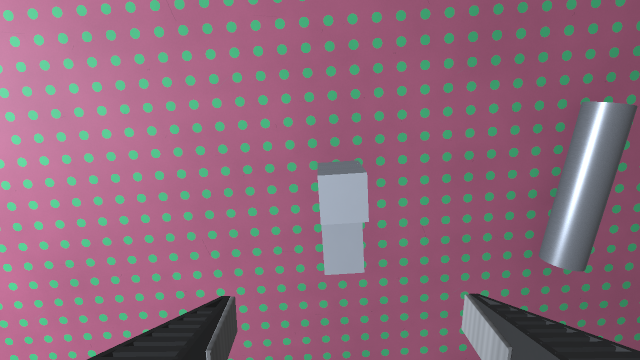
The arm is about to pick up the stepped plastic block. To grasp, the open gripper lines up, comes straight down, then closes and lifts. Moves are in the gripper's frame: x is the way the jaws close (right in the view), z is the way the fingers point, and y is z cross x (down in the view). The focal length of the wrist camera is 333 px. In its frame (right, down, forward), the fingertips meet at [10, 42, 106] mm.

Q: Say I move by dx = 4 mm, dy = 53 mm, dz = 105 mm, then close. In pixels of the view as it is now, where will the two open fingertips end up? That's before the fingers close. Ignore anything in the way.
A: [284, 288] and [393, 286]

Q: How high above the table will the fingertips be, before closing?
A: 24 mm

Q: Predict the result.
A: The fingers miss it, and close on air.

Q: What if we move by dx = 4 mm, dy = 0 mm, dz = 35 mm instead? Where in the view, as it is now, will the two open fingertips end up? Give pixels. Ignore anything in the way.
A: [265, 262] and [436, 261]

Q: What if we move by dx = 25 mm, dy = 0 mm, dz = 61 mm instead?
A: [315, 238] and [459, 237]

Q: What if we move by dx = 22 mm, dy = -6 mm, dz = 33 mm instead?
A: [308, 251] and [482, 250]

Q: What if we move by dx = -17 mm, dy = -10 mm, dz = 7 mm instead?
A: [189, 275] and [405, 273]
